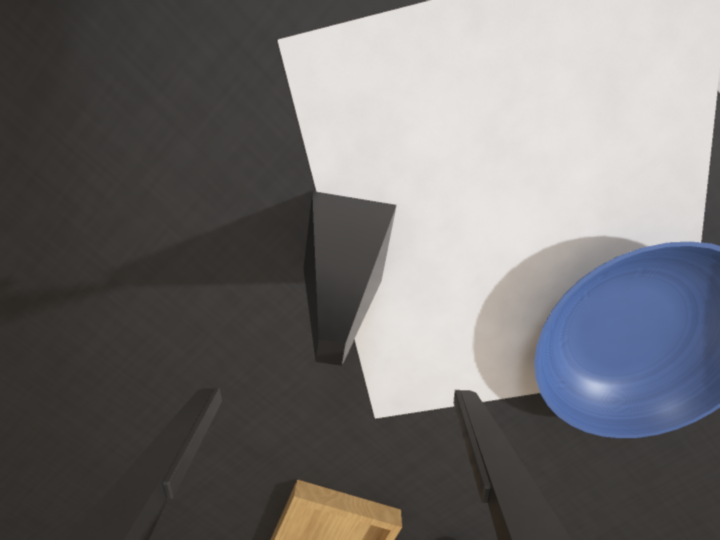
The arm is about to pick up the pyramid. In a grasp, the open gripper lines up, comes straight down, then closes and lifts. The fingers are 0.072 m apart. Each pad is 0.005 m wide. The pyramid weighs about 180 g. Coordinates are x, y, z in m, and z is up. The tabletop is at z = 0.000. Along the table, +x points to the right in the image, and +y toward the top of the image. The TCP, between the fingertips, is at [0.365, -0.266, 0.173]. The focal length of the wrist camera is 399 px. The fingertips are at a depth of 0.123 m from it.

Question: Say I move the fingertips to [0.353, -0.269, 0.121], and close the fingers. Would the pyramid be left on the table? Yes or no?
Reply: No
